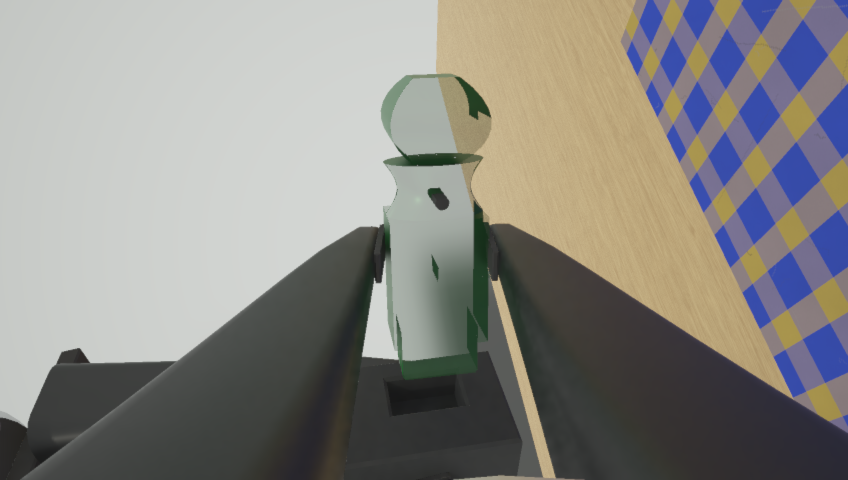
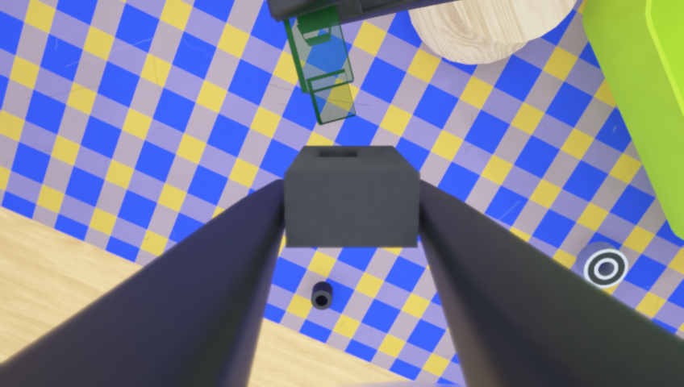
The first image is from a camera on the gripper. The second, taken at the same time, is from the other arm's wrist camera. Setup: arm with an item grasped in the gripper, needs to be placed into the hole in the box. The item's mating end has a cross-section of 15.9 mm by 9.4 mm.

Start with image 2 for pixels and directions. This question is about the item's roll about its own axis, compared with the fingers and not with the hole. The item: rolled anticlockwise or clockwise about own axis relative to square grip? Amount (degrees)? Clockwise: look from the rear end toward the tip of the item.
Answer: Anticlockwise, 9 degrees
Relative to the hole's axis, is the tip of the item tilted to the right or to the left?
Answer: Right
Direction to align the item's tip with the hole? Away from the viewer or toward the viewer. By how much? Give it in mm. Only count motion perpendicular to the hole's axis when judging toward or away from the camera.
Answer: Toward, 2.3 mm
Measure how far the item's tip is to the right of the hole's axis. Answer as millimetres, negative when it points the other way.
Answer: 0.1
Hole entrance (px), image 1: x=425, y=391
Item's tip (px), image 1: x=436, y=365
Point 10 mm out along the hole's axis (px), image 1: x=425, y=360
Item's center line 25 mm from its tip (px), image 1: x=435, y=258
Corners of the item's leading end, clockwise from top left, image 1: x=399, y=358, x=465, y=351, x=475, y=372, x=405, y=380
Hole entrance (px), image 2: x=337, y=152
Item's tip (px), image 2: x=338, y=119
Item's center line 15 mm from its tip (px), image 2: x=322, y=60
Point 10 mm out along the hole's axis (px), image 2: x=337, y=112
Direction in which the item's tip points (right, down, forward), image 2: [0.25, 0.95, 0.19]
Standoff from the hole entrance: 8.2 mm
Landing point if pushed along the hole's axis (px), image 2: x=338, y=151
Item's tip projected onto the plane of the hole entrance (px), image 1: x=435, y=390
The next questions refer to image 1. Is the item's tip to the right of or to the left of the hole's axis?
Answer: Right
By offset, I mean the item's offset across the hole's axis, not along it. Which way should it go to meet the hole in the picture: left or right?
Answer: Left
